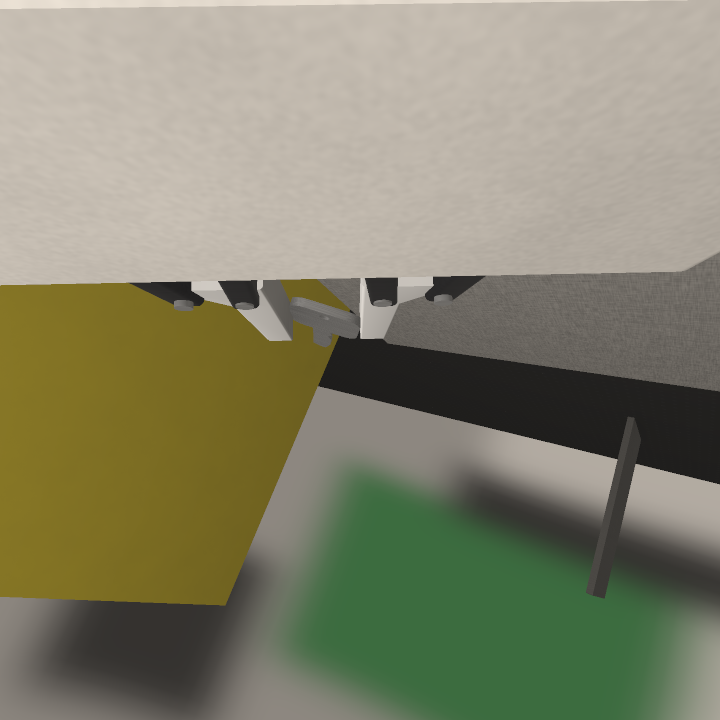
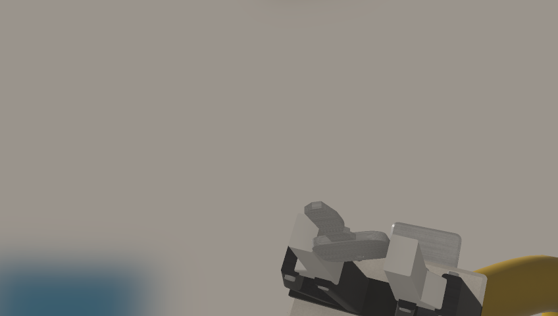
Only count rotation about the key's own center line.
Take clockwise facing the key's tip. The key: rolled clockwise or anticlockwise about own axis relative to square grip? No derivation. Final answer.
Anticlockwise
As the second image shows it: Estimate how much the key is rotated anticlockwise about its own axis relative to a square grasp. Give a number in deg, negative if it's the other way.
18
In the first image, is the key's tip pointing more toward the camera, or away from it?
Away
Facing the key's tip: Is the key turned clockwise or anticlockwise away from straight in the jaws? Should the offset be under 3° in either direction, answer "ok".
Anticlockwise
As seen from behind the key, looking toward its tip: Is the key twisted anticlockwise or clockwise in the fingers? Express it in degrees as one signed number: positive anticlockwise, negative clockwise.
-18
